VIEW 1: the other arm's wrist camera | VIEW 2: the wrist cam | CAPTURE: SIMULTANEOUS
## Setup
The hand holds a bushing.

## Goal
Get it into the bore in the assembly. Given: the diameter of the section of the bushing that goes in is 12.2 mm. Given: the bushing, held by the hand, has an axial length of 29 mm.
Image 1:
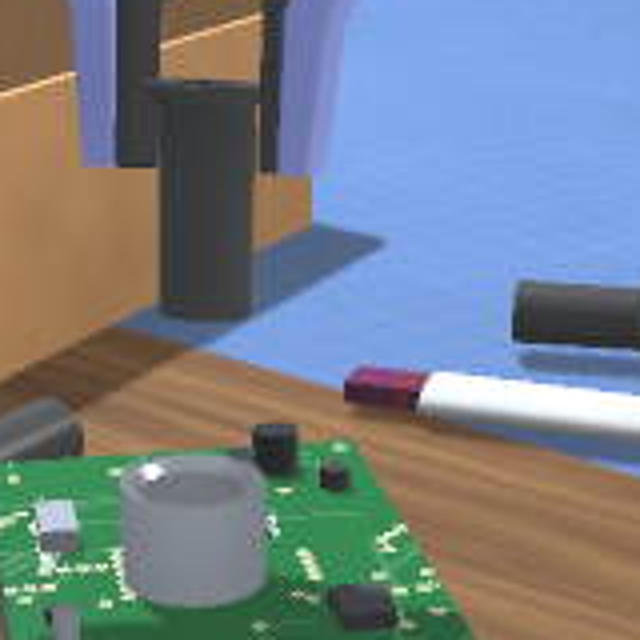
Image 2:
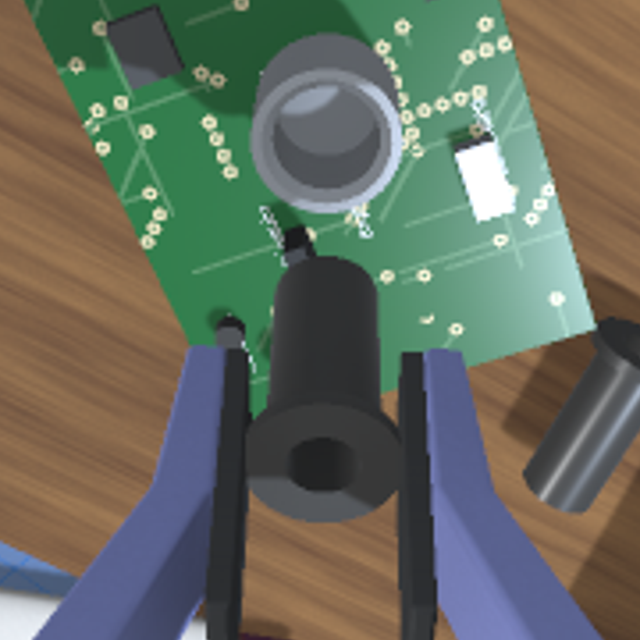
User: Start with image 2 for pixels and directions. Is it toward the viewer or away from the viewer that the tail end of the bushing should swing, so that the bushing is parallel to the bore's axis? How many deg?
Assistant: 8° toward
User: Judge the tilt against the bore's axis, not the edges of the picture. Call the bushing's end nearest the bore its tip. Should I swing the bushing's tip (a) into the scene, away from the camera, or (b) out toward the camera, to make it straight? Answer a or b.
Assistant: a
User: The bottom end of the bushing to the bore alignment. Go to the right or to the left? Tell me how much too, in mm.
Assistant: 0.3 mm left
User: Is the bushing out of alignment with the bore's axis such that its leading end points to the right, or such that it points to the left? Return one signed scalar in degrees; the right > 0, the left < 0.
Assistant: 0
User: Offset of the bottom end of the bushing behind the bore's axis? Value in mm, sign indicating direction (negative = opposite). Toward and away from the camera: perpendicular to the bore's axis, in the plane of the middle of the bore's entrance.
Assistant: 11.8
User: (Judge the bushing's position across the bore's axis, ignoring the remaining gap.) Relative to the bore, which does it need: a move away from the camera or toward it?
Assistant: toward
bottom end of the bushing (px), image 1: [205, 313]
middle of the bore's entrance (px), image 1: [192, 480]
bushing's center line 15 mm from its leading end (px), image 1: [206, 195]
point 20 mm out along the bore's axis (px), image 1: [188, 330]
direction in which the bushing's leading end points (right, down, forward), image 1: [-0.04, 0.93, 0.36]
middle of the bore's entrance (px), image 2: [326, 143]
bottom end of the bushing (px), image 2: [326, 298]
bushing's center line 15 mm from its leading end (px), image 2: [324, 380]
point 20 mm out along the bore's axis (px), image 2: [325, 212]
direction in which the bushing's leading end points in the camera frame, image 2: [0.03, -0.65, 0.76]
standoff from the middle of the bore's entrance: 18.5 mm
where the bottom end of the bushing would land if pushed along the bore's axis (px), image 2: [327, 230]
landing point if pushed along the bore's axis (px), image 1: [208, 447]
